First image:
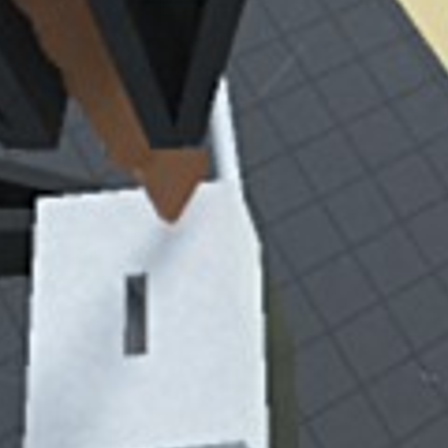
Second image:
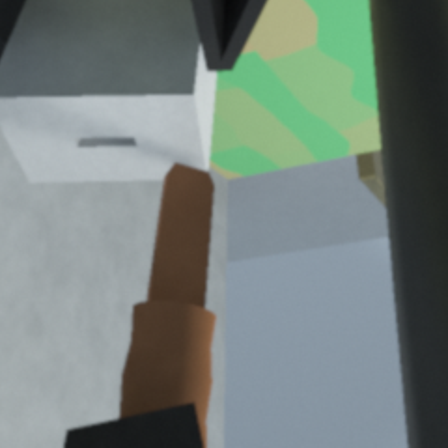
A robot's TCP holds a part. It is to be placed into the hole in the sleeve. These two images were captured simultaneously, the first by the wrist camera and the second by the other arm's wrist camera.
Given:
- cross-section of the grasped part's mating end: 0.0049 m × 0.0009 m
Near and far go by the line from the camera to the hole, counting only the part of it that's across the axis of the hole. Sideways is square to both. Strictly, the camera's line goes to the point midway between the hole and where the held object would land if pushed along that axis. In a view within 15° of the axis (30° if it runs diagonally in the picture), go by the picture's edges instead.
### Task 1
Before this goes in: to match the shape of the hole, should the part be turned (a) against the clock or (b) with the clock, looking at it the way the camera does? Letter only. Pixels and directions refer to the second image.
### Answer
a

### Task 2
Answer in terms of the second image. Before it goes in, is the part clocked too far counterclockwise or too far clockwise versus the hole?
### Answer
clockwise

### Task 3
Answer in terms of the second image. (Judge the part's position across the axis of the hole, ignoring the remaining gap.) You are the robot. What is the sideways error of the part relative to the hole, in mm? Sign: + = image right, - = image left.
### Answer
+8.2 mm

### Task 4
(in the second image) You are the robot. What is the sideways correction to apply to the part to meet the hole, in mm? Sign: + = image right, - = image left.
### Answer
-8.2 mm

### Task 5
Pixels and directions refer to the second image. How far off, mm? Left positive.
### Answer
-8.2 mm

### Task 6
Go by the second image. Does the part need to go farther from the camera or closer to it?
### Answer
Closer to the camera, by 1.7 mm.

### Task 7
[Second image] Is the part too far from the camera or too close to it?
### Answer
Too far from the camera, by 1.7 mm.

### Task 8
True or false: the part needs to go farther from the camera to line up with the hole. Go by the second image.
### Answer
False
